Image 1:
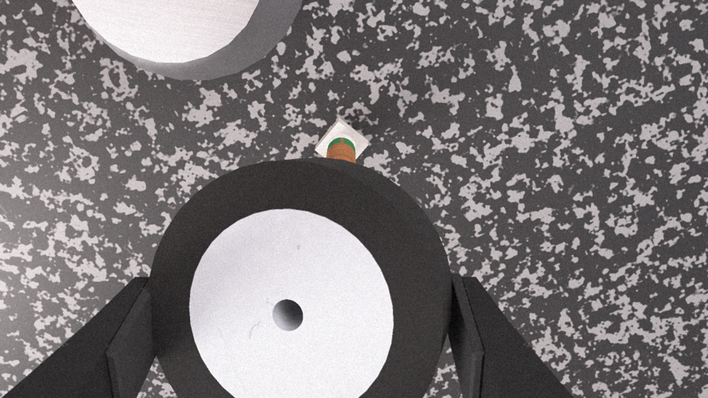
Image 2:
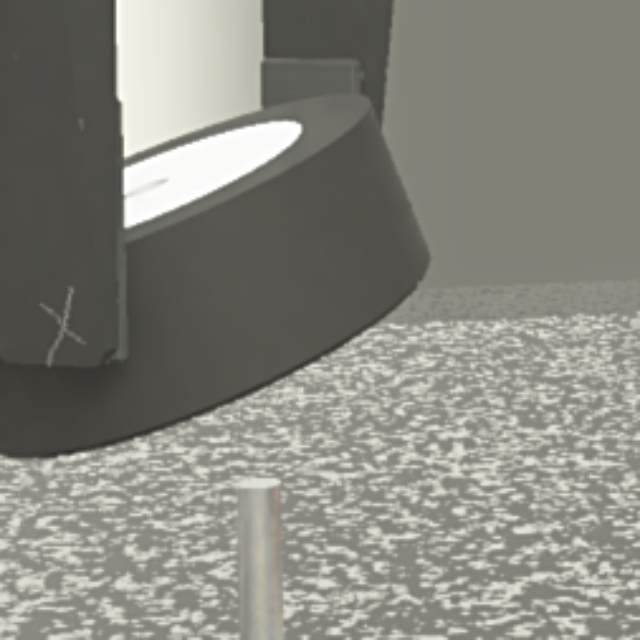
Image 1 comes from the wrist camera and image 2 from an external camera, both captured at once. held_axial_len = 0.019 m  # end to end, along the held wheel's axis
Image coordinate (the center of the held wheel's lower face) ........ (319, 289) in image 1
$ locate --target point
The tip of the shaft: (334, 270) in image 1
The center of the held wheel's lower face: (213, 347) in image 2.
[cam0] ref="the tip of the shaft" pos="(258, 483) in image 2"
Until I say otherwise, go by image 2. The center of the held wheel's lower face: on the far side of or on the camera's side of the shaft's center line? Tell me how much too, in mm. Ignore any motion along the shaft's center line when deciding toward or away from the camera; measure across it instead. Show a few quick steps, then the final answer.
Image 2: leading end at (213, 347), shaft at (258, 483)
Image 1: leading end at (319, 289), shaft at (334, 270)
Let g be the gap along the axis, d the offset away from image 2's camera, and s the offset to the right in image 2
s ≈ -4.5 mm
In image 2 it looks 14.6 mm out along the axis: 0.97 g + 0.23 d = 14.6
In image 1 it looks -2.5 mm across the axis (right is positive): 0.86 d + 0.52 s = -2.5
Solving: g = 15.1 mm, d = -0.2 mm
Final answer: camera's side, 0.2 mm
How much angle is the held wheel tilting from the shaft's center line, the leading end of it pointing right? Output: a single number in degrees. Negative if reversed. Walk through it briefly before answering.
Leading end at (213, 347)
10 mm back along its center line: (177, 263)
If it were straight, that would be at (211, 255)
The difference has a component of 33.7 px left
At about 9.64 px/mm, that's 33.7 / 9.64 = 3.5 mm
Its back end leans asin(3.5 / 10) = 20° that way, so its leading end points right
Final answer: +20
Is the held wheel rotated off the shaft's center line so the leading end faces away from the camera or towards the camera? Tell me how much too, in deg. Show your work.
If it were straight, the held wheel would be seen about 80° from end-on
It's seen about 76° from end-on
Its back end leans 80 - 76 = 4° towards the camera, so its leading end points away from the camera
Final answer: away, 4 degrees
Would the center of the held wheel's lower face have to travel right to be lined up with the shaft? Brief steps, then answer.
Leading end at (213, 347), shaft at (258, 483)
Gap along the axis ≈ 15.1 mm
Pushed straight on, it lands at (215, 486)
Its miss has a component of 42.7 px left
Scale that way ≈ 9.51 px/mm
Offset = 42.7 / 9.51 = 4.5 mm
Final answer: yes
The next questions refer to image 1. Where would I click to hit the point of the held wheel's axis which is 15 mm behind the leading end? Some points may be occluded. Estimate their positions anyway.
(295, 309)
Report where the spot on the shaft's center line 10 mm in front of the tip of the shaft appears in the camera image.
(332, 294)
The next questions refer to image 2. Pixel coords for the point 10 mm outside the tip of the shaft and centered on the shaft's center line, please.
(256, 391)
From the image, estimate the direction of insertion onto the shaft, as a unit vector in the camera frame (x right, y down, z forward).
[0.01, 1.00, 0.06]
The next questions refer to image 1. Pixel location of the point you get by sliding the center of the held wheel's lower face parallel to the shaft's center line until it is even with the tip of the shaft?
(323, 254)
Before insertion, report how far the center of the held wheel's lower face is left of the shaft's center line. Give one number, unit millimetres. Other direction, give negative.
+2.6
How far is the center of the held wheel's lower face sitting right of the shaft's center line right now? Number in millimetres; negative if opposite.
-2.6
